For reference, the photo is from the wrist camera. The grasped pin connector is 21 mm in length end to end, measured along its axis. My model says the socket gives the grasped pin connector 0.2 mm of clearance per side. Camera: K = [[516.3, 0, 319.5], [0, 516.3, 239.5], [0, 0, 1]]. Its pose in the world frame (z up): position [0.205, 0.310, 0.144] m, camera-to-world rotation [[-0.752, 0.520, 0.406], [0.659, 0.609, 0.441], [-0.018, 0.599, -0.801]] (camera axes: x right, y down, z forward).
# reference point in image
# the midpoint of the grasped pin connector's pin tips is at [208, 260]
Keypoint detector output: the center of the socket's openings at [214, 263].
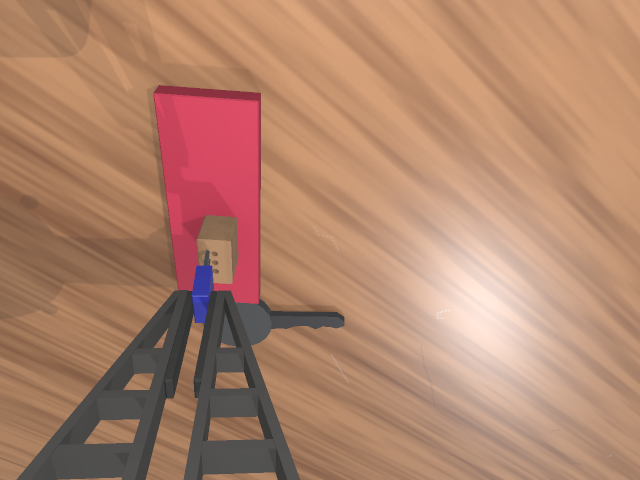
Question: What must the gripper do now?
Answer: Tilt the grasped pin connector's back end 6° left, pivoting on its leading end. Shift the grasped pin connector 2 mm right and 1 mm away from the camera. Then slide it straight in.
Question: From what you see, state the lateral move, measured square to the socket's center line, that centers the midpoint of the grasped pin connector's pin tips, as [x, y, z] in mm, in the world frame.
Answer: [-0.4, 2.2, 0.0]
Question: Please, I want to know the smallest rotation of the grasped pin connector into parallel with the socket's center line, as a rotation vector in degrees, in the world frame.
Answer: [6, 1, 0]
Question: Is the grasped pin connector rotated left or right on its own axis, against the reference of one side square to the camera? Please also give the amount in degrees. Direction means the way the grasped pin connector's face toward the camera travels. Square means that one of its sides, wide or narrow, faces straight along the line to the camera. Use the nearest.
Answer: left, 9°
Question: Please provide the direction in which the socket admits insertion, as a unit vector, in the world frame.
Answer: [0.00, 0.00, -1.00]
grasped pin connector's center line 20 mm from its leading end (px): [201, 308]
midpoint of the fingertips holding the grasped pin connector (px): [203, 298]
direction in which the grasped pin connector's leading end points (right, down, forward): [-0.07, -0.65, 0.76]
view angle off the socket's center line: 41°
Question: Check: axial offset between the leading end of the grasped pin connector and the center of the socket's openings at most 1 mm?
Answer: yes
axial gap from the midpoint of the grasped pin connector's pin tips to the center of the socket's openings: 0 mm
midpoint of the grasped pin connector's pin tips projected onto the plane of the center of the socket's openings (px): [208, 259]
